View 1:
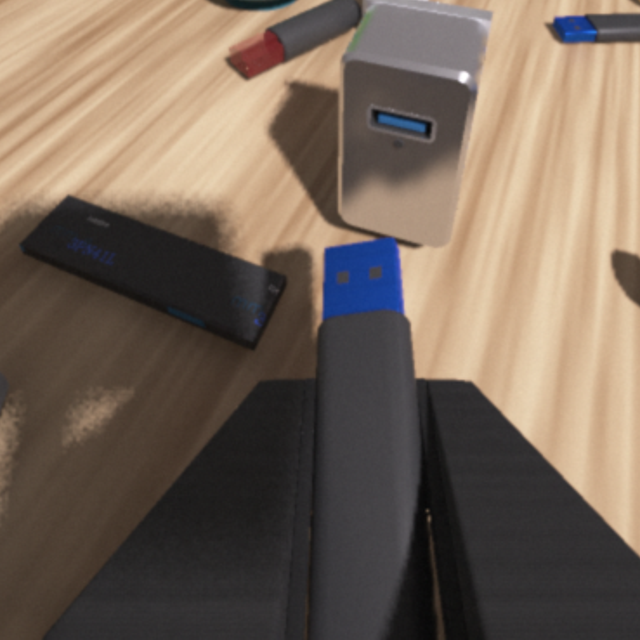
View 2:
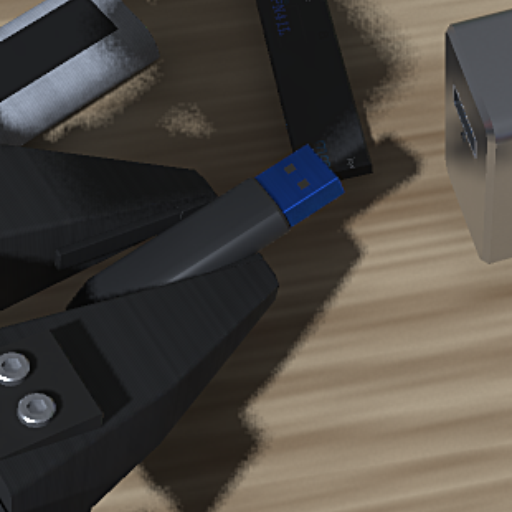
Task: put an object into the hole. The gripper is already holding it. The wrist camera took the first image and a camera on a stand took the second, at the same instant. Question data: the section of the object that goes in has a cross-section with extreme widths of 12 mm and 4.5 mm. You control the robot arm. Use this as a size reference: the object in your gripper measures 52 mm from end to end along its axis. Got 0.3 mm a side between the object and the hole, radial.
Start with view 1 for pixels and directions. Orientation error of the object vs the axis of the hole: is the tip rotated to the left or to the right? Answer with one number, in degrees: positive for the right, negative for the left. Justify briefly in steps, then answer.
Tip at (361,248)
30 mm back along its center line: (368,474)
If it were straight, that would be at (295,452)
The difference has a component of 77.6 px to the right
At about 8.29 px/mm, that's 77.6 / 8.29 = 9.4 mm
Its rear end leans asin(9.4 / 30) = 18° that way, so its tip points to the left
So: -18
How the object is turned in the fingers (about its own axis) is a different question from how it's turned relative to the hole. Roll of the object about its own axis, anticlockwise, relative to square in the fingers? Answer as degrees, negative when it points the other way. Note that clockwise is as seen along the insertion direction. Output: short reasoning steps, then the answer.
Across its tip, its midline runs from (327,253) to (396,243)
Square in the fingers, that would run from (325,248) to (397,248)
So it's rolled about 16° anticlockwise
So: 16
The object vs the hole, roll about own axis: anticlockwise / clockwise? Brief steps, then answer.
Across its tip, its midline runs from (327,253) to (396,243)
Matched to the hole, that would run from (325,248) to (397,248)
So it's rolled about 16° anticlockwise
So: anticlockwise
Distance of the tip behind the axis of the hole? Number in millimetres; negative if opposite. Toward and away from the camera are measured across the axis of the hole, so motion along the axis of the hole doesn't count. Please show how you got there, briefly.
View 1: tip at (361,248), hole at (400,124)
View 2: tip at (326,167), hole at (464,121)
Let g be the gap along the axis, d the offset away from view 1's camera, and s the offset to the right in view 1
s ≈ 0.3 mm
In view 1 it looks 21.5 mm out along the axis: 0.69 g + 0.72 d = 21.5
In view 2 it looks 27.1 mm out along the axis: 0.98 g + 0.16 d - 0.07 s = 27.1
Solving: g = 27.0 mm, d = 4.0 mm
So: 4.0
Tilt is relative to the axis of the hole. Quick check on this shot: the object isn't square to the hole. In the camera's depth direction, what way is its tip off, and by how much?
Toward the camera, 2°
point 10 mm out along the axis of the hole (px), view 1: (389,159)
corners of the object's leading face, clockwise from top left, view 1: (323,246), (393,235), (399,250), (331,260)
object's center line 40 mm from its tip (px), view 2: (138,287)
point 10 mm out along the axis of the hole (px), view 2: (413,134)
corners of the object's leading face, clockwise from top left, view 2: (307,143), (338,177), (345,193), (314,158)
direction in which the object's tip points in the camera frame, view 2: [0.80, -0.54, 0.26]
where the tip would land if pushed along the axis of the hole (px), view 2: (464,131)
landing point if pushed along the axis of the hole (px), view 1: (397,137)
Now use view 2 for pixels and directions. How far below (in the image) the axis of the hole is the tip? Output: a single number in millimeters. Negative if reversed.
1.8
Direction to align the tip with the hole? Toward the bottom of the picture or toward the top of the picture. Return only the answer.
up
